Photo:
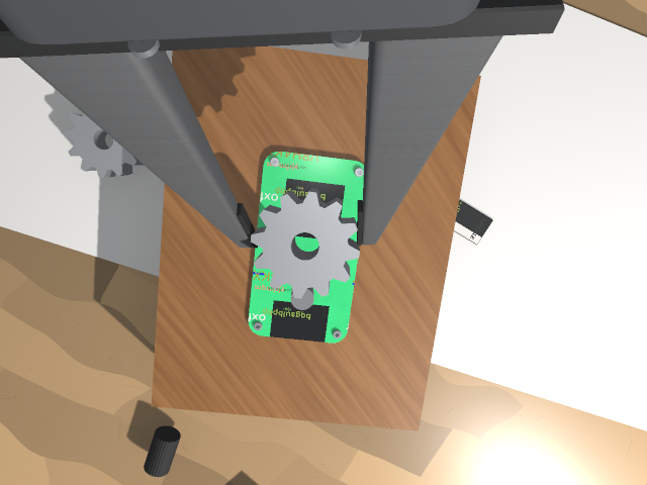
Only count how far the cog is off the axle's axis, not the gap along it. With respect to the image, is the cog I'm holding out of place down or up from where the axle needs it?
up
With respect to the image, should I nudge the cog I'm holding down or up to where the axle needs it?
down
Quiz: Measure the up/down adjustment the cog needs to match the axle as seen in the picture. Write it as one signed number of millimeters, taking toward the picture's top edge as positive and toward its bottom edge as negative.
-28.4 mm
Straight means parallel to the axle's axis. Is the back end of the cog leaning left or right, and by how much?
Left, 5°
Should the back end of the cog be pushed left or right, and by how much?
Right, 5°
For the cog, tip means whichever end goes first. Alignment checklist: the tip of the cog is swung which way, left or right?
right
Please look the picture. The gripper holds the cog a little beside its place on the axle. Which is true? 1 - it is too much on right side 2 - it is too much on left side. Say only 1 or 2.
1
